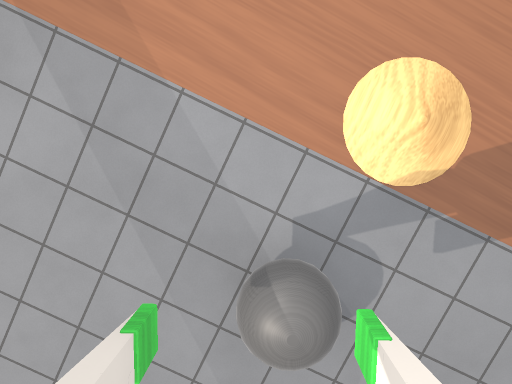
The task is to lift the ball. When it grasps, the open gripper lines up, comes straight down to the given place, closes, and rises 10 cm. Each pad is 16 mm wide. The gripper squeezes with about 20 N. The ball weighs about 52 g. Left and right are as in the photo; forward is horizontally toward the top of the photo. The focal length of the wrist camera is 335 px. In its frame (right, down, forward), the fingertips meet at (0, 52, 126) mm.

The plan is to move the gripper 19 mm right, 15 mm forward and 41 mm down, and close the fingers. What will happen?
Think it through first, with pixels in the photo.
Open fingertips: (220, 257) and (372, 260)
Their height above the table: 36 mm
Way in: clear.
The fingers overlap it by 5 mm from their tips.
They meet a corner or a slope.
That's too steep for friction to hold.
Answer: It slips out as the fingers close.

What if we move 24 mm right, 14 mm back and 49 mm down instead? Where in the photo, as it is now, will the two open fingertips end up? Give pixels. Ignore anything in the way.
(233, 305) and (375, 309)

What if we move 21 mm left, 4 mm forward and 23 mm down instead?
(126, 291) and (292, 295)

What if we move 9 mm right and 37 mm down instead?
(201, 288) and (353, 292)

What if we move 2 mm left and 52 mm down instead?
(185, 277) and (324, 280)

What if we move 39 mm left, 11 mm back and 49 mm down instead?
(114, 299) and (254, 303)

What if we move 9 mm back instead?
(158, 349) and (354, 354)
